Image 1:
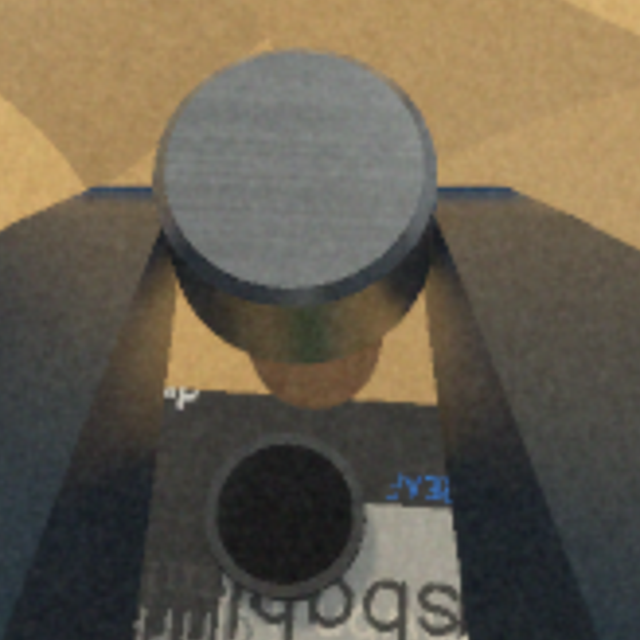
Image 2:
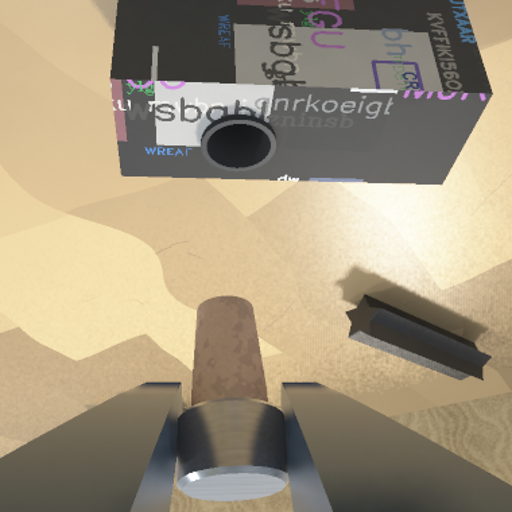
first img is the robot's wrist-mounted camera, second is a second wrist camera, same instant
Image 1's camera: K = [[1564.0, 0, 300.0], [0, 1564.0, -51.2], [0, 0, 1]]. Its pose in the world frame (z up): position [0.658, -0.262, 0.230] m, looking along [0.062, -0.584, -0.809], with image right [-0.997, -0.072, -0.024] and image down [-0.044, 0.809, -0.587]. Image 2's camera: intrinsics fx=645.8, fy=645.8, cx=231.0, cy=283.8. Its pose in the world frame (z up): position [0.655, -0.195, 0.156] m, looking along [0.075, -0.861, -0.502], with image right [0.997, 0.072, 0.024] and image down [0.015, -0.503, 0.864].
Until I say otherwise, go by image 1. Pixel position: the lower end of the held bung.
[315, 344]

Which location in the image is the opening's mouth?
[285, 512]

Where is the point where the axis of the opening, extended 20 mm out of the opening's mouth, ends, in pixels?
[278, 455]

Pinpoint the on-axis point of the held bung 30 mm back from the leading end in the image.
[299, 207]

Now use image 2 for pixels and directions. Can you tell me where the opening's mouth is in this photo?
[238, 146]

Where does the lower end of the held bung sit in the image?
[225, 310]

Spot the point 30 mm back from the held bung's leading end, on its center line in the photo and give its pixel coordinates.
[232, 448]

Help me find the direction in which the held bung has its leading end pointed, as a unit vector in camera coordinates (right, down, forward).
[-0.05, -0.85, 0.53]

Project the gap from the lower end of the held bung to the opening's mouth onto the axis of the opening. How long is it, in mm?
43.6 mm

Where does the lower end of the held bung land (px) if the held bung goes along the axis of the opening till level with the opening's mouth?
[221, 154]

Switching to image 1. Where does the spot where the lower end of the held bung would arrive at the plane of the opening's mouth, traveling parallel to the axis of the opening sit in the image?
[321, 489]

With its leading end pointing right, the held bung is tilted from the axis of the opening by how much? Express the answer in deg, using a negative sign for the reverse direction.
1.6

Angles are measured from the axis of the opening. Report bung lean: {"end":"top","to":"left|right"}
{"end":"top","to":"left"}

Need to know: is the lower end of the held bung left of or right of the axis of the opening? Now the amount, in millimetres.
right, 4.4 mm

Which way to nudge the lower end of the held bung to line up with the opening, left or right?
left

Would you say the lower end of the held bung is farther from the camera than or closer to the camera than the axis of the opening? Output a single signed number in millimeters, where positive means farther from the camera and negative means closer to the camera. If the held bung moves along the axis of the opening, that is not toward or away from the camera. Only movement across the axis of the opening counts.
2.2

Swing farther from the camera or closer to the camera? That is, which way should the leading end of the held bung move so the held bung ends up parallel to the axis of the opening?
closer

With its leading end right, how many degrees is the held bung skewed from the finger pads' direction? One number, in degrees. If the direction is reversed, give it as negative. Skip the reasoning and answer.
2.8
